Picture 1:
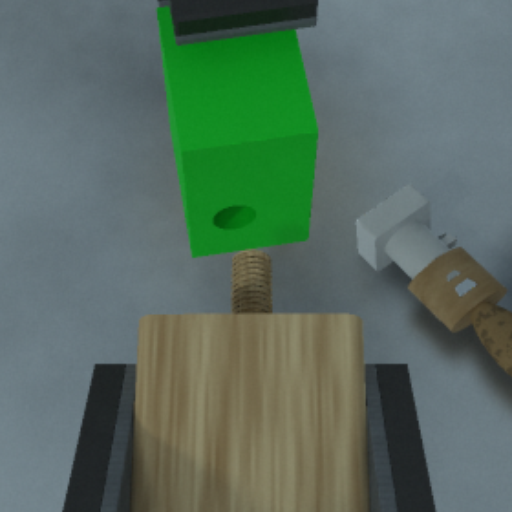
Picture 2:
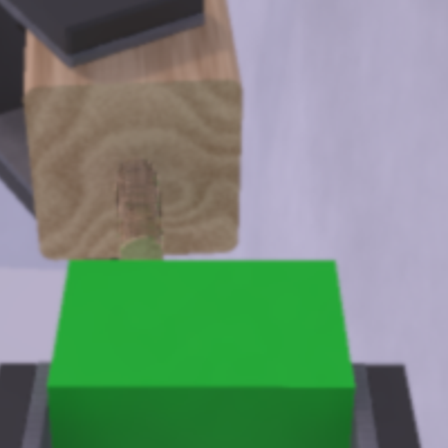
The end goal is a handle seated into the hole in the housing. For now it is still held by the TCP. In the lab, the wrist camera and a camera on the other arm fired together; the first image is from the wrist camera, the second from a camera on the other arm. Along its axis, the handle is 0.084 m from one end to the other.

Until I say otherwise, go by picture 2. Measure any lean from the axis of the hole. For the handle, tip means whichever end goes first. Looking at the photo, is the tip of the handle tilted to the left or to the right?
To the right.
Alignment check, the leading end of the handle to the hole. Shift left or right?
right
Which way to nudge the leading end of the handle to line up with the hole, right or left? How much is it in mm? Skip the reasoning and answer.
right, 12 mm
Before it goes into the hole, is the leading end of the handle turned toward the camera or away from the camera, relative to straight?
away
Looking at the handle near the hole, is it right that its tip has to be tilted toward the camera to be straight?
Yes
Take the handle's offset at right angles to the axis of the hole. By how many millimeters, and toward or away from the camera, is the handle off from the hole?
1 mm away from the camera.
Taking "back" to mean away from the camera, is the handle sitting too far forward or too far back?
too far back
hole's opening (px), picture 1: (234, 217)
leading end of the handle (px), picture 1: (251, 260)
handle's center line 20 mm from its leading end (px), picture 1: (251, 381)
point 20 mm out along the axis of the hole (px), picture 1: (255, 327)
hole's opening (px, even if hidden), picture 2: (240, 314)
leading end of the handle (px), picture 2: (141, 255)
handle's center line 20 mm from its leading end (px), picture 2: (136, 165)
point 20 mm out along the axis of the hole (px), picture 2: (237, 235)
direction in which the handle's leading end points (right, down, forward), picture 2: [0.06, 0.73, -0.68]
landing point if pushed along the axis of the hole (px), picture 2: (136, 316)
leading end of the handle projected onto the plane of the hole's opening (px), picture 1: (235, 173)
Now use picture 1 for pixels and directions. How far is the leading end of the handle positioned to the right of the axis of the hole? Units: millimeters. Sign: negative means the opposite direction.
1
